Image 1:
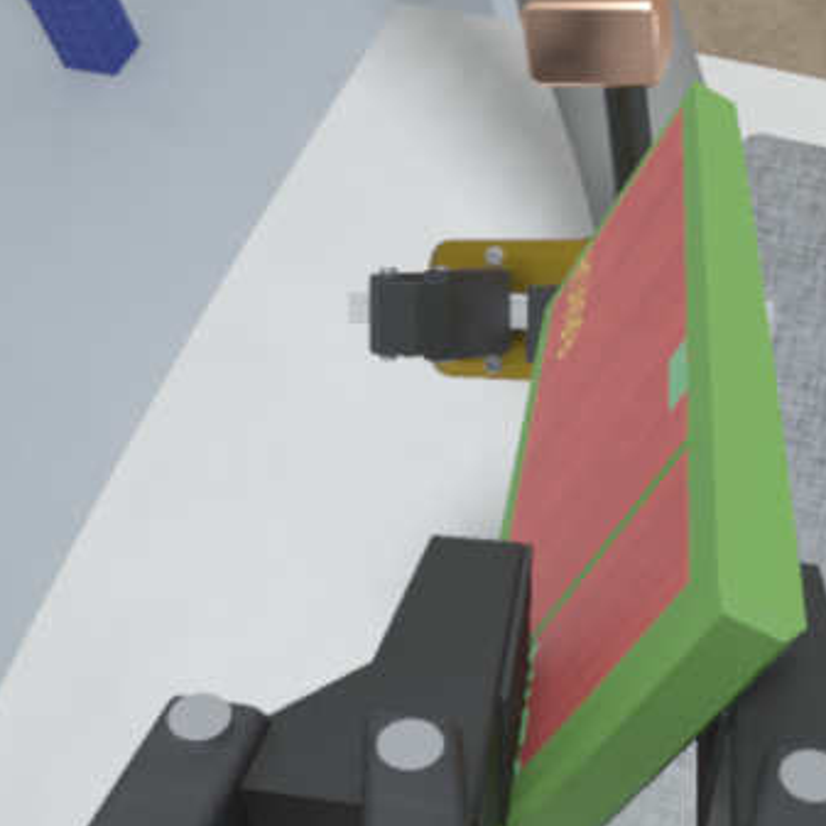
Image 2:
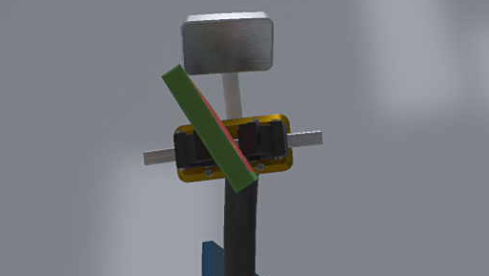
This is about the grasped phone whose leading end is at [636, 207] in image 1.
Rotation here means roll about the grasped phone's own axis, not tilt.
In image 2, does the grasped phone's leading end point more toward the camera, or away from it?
toward
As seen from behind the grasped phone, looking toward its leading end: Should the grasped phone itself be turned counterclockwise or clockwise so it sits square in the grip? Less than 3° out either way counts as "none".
counterclockwise
